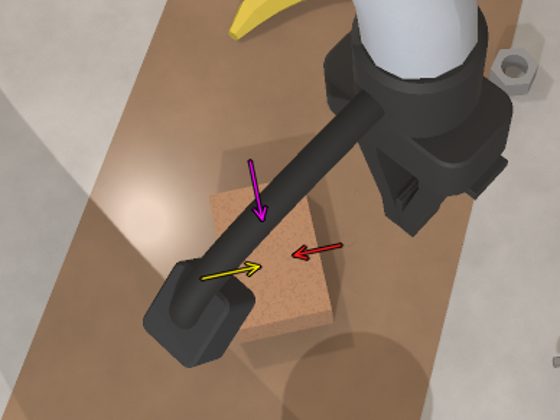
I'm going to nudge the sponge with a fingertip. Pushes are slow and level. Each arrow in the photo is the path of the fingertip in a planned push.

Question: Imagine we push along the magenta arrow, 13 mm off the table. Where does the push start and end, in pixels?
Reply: From [250, 161] to [262, 219]

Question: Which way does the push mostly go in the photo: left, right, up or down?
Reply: down

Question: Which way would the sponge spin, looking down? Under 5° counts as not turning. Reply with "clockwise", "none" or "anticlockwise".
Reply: none
